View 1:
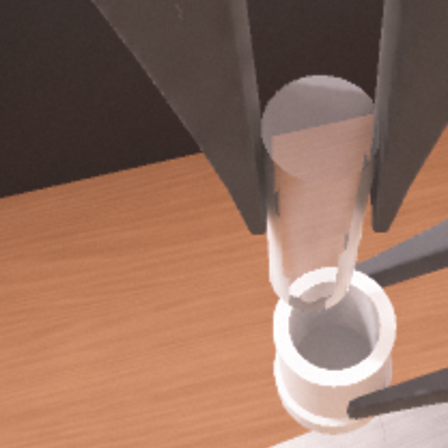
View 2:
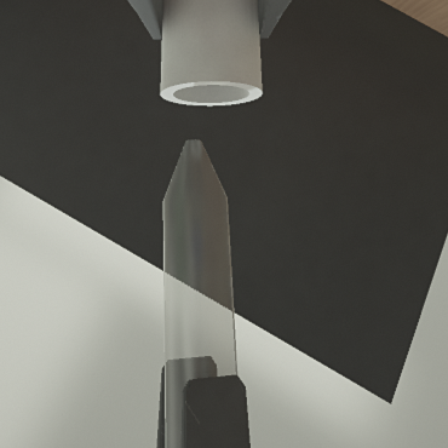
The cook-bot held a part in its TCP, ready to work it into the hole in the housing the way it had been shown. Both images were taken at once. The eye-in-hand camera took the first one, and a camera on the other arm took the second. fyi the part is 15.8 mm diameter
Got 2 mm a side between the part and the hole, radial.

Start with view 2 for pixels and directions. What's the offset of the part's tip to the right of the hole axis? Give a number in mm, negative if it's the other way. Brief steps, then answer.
Leading end at x=193, y=141, hole at x=211, y=94
Gap along the axis ≈ 11.1 mm
Pushed straight in, it lands at x=193, y=98
Its miss has a component of 17.9 px left
Scale that way ≈ 3.83 px/mm
Offset = 17.9 / 3.83 = 4.7 mm
Answer: -4.7
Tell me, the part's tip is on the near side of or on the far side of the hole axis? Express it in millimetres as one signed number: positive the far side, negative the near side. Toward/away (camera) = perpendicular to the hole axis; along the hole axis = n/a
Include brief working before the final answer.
View 2: leading end at x=193, y=141, hole at x=211, y=94
View 1: leading end at x=309, y=293, hole at x=334, y=324
Let g be the gap along the axis, d the offset away from view 2's camera, and s the offset to the right in view 2
s ≈ -4.7 mm
In view 2 it looks 11.7 mm out along the axis: 0.97 g + 0.23 d = 11.7
In view 1 it looks -5.2 mm across the axis (right is positive): -0.94 d + 0.34 s = -5.2
Solving: g = 11.2 mm, d = 3.8 mm
Answer: 3.8
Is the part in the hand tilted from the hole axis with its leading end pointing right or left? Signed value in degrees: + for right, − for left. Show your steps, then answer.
Leading end at x=193, y=141
30 mm back along its center line: x=197, y=271
If it were straight, that would be at x=192, y=271
The difference has a component of 4.9 px right
At about 4.29 px/mm, that's 4.9 / 4.29 = 1.1 mm
Its back end leans asin(1.1 / 30) = 2° that way, so its leading end points left
Answer: -2
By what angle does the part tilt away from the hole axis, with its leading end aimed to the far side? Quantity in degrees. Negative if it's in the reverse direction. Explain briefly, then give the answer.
If it were straight, the part would be seen about 81° from end-on
It's seen about 80° from end-on
Its back end leans 81 - 80 = 1° to the near side, so its leading end points to the far side
Answer: 1
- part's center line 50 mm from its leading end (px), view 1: x=316, y=196
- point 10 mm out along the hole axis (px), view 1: x=334, y=310
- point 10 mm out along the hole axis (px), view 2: x=211, y=133
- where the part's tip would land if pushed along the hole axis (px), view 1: x=310, y=310
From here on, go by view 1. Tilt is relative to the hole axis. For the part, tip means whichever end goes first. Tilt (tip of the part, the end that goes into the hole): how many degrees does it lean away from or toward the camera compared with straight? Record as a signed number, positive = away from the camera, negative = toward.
2°
